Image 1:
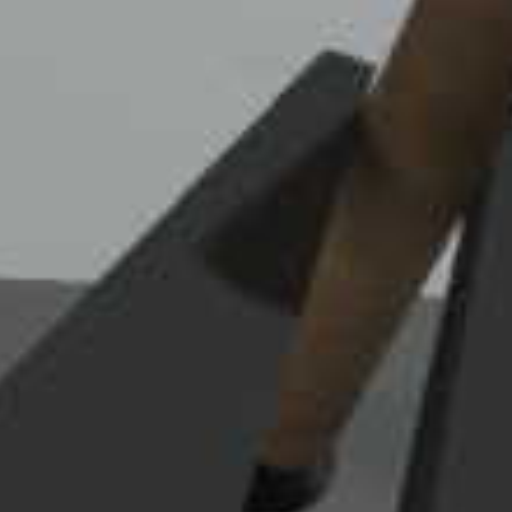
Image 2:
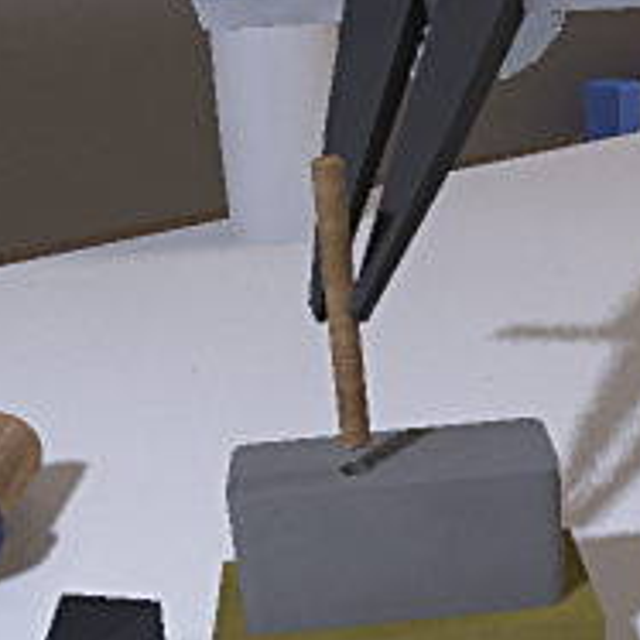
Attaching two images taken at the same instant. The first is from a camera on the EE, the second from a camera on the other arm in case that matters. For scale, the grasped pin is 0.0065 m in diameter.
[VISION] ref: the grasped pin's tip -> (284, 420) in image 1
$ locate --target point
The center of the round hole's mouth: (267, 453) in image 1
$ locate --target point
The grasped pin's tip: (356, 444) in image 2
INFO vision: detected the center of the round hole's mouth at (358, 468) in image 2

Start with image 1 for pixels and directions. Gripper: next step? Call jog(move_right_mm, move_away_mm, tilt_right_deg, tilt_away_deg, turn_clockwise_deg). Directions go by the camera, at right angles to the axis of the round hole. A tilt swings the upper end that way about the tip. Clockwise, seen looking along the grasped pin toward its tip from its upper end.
jog(0.0, 0.2, -1, 0, 0)
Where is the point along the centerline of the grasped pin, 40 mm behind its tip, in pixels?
(458, 76)
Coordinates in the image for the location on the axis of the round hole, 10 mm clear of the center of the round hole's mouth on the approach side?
(300, 385)
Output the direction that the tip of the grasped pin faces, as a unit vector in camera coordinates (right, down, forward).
[-0.32, 0.46, 0.83]
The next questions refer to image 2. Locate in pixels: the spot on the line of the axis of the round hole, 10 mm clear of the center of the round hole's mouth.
(354, 425)
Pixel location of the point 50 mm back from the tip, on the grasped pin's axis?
(332, 215)
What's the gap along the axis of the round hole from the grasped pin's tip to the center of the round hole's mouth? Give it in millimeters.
5.5 mm
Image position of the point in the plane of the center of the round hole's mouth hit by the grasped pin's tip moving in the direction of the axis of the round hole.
(358, 467)
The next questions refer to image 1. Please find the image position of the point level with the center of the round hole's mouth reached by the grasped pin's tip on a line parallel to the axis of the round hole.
(266, 456)
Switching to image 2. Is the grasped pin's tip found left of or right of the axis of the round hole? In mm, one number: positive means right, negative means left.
0.1
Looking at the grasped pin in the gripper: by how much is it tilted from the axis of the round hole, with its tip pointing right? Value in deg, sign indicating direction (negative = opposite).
0
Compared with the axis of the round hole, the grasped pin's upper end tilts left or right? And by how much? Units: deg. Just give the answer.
0°
